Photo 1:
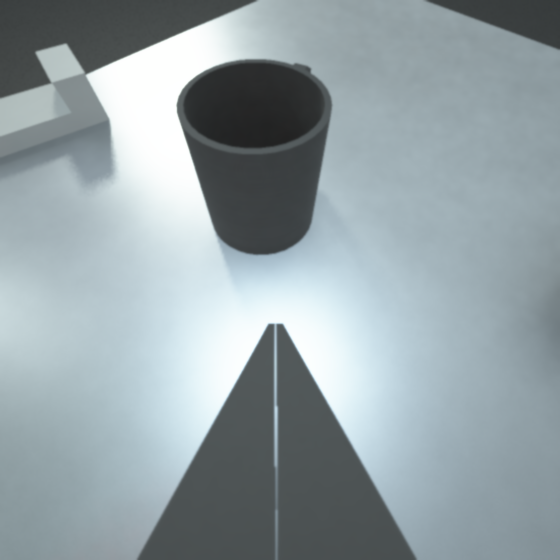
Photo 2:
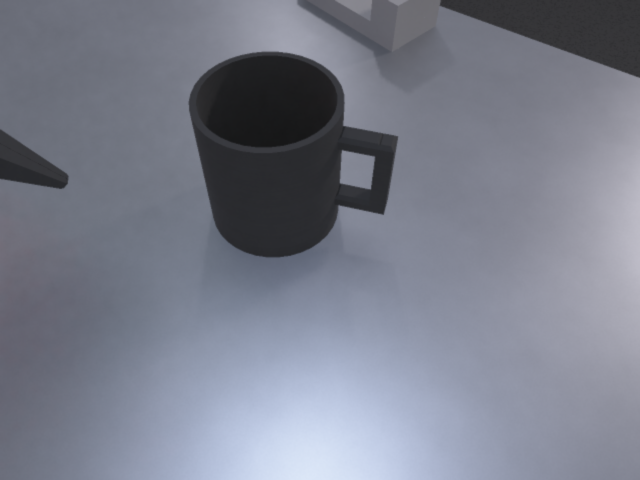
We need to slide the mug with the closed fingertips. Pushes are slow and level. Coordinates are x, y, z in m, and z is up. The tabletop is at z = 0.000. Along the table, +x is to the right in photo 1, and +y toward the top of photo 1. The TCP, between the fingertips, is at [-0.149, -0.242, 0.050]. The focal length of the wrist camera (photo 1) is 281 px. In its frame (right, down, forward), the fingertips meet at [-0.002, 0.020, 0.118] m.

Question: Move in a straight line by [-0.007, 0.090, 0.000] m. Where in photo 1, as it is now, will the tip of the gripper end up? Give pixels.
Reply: [264, 172]

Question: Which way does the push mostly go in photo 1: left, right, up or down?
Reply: up

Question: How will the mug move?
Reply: It slides along with almost no turn.
